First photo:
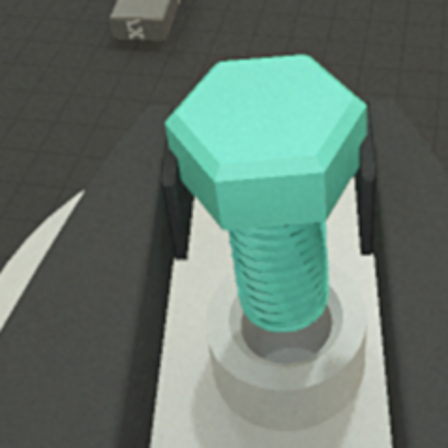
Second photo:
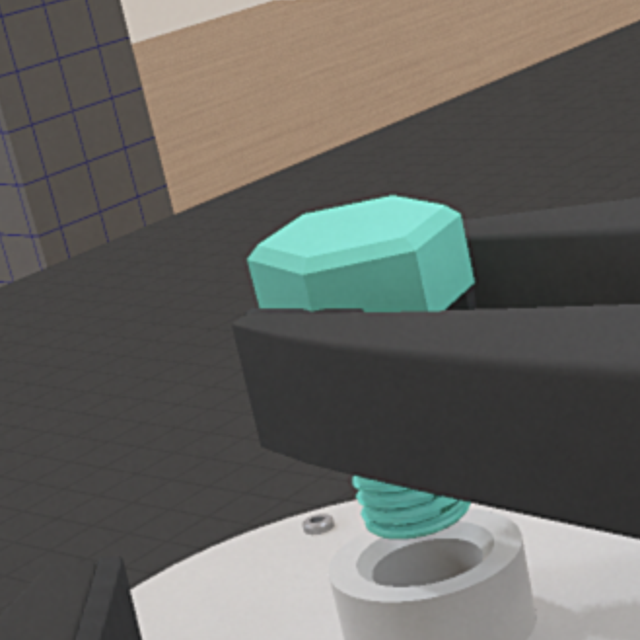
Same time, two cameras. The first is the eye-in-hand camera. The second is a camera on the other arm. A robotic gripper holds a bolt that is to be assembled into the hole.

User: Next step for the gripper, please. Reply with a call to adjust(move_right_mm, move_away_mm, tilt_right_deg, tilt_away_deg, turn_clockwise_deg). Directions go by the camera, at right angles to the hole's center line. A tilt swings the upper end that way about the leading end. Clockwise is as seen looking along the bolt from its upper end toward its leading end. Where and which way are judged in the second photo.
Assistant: adjust(-0.1, 0.1, 1, 0, 0)
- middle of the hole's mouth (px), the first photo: (286,316)
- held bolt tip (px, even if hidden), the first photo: (284,295)
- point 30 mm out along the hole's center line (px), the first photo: (277,200)
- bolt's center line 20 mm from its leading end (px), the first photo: (276,217)
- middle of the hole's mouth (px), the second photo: (425,552)
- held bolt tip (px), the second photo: (418,515)
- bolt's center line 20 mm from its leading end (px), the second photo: (388,386)
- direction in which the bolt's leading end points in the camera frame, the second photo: [0.17, 0.89, 0.42]
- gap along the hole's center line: 6.1 mm
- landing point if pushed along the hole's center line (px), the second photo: (425,552)
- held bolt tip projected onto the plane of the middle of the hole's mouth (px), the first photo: (286,316)
